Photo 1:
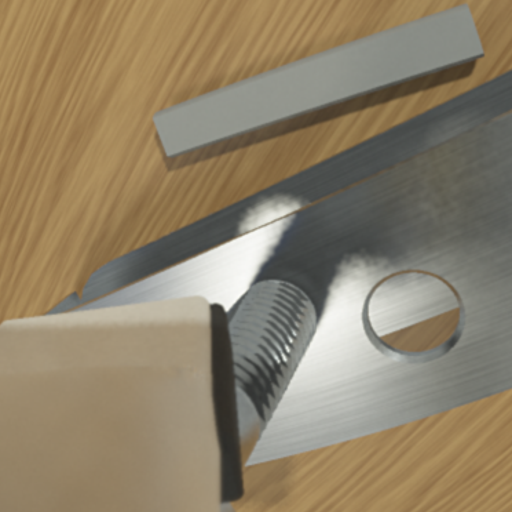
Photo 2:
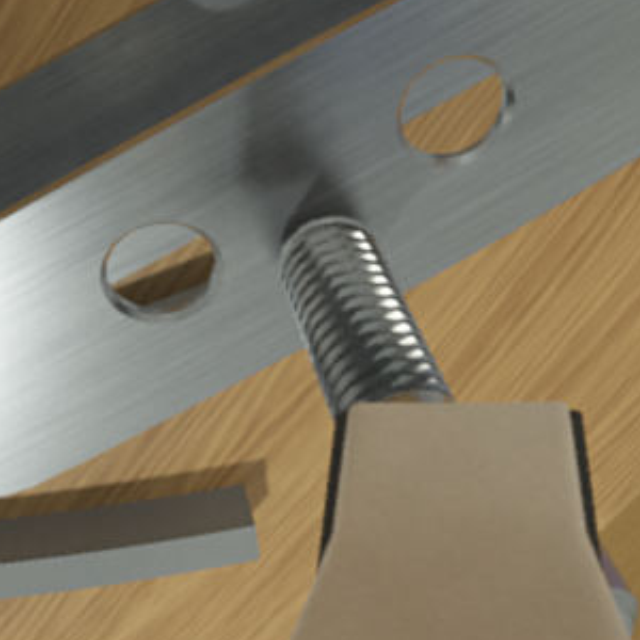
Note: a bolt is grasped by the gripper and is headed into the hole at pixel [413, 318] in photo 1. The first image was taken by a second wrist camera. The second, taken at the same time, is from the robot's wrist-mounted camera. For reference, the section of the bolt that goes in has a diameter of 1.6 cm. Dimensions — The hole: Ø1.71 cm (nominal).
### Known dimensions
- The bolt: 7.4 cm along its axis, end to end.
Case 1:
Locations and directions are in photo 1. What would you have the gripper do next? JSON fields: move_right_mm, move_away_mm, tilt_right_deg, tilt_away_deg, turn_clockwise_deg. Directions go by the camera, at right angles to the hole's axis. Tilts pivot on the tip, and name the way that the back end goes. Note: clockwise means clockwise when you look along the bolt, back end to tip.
{"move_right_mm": 23.8, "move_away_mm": -8.1, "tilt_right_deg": 2, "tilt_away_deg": 4, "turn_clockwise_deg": 0}
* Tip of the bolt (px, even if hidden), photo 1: (277, 318)
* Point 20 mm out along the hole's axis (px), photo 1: (404, 378)
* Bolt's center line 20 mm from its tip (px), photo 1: (243, 366)
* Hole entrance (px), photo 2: (162, 274)
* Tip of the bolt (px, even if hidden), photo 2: (326, 254)
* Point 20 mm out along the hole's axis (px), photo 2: (181, 361)
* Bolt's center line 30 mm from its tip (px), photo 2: (386, 395)
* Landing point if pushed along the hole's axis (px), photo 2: (323, 248)
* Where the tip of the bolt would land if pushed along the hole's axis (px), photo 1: (279, 313)
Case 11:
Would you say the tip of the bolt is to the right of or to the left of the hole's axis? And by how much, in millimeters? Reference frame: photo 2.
Right, 24.8 mm
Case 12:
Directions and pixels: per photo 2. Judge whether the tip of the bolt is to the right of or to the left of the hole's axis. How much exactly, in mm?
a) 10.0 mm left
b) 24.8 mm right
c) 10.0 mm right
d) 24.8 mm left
b
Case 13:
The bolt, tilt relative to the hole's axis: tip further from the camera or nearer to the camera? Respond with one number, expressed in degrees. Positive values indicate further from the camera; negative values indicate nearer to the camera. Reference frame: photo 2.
-4
